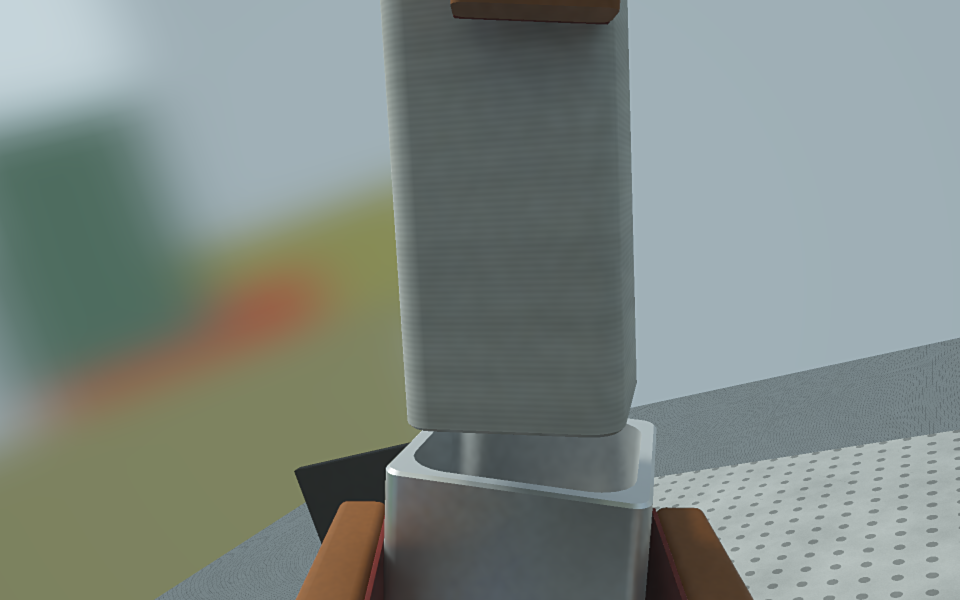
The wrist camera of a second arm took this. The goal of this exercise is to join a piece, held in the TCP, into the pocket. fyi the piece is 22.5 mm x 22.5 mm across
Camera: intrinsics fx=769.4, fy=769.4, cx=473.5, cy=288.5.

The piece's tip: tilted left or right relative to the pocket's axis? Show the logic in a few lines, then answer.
Tip at [529, 402]
30 mm back along its center line: [517, 129]
If it were straight, that would be at [544, 128]
The difference has a component of 26.9 px left
At about 9.46 px/mm, that's 26.9 / 9.46 = 2.8 mm
Its back end leans asin(2.8 / 30) = 5° that way, so its tip points right
So: Right
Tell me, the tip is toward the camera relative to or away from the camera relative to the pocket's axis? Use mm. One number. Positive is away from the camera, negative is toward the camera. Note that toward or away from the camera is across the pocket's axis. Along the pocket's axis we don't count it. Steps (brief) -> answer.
Tip at [529, 402], pocket at [534, 442]
Gap along the axis ≈ 8.4 mm
Pushed straight in, it lands at [525, 474]
Its miss has a component of 32.5 px toward the camera
Scale that way ≈ 3.02 px/mm
Offset = 32.5 / 3.02 = 10.8 mm
So: -10.8
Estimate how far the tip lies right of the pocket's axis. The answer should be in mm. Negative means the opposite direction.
-0.8
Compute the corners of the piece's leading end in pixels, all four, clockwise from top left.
[398, 431], [461, 375], [638, 379], [623, 440]
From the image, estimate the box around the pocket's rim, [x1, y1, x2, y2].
[401, 402, 643, 498]
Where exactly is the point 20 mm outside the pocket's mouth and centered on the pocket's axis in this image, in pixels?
[542, 286]
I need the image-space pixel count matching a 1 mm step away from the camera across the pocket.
2.7
